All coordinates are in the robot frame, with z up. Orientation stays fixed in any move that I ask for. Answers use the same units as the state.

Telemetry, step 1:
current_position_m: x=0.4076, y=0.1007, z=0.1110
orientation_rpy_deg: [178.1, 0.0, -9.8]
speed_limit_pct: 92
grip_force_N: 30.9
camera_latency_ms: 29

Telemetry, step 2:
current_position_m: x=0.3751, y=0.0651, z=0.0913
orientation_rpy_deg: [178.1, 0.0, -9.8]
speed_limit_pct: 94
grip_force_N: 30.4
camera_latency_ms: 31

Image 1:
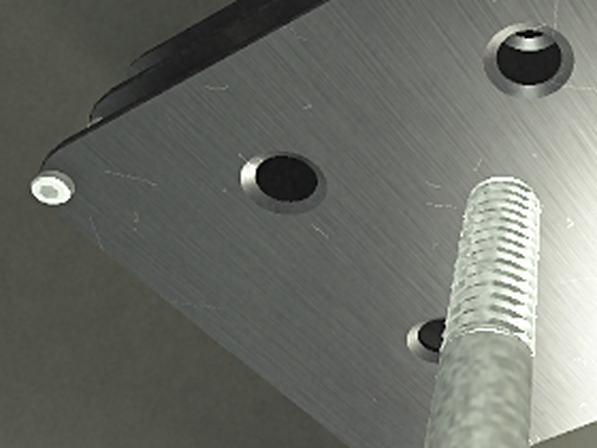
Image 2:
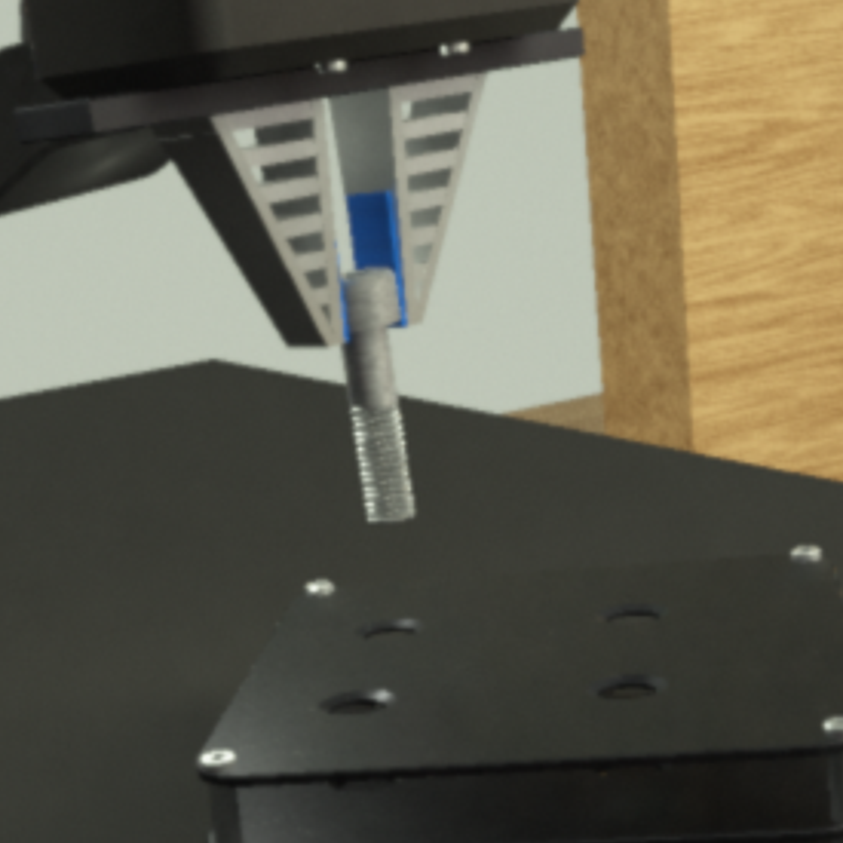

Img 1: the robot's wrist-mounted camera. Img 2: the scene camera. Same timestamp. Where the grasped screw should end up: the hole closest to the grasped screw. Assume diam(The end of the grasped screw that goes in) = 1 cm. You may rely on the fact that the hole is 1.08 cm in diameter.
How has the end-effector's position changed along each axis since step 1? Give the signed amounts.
x=-0.0325, y=-0.0356, z=-0.0197
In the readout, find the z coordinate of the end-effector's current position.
0.0913
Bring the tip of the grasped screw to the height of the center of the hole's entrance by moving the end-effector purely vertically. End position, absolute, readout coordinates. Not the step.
x=0.3751, y=0.0651, z=0.0665
